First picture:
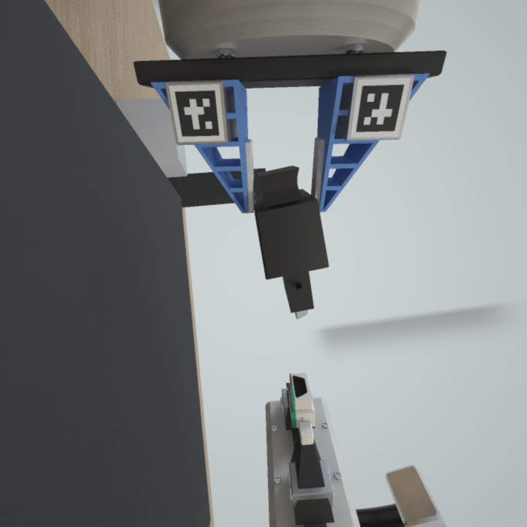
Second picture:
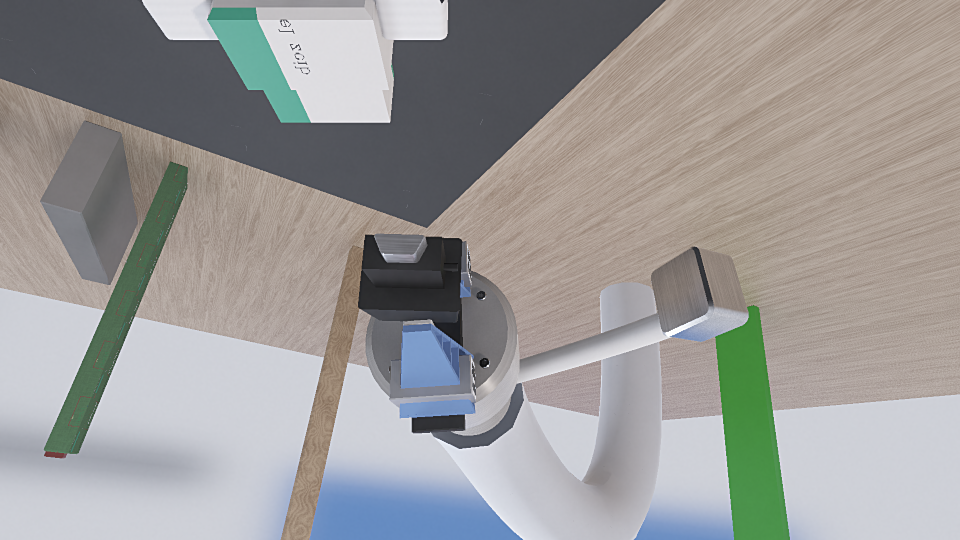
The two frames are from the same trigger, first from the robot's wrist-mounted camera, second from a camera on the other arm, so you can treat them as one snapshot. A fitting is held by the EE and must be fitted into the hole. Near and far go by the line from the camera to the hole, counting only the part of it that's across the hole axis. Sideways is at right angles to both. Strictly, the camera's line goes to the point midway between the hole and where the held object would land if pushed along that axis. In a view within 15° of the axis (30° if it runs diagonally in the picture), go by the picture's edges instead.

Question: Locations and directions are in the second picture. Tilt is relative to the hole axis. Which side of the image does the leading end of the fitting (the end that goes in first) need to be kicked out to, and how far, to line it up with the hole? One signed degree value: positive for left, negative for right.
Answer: -2°

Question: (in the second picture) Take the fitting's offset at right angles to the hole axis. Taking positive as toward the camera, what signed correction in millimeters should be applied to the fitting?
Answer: -2.2 mm

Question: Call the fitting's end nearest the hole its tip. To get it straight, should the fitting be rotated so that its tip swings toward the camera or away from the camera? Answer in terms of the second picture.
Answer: Away from the camera

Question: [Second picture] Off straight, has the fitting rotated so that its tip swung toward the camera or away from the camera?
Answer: Toward the camera

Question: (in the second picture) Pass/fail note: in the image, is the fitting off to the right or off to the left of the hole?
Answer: Off to the right

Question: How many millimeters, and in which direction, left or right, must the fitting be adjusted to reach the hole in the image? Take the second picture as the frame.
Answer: 1.8 mm, left
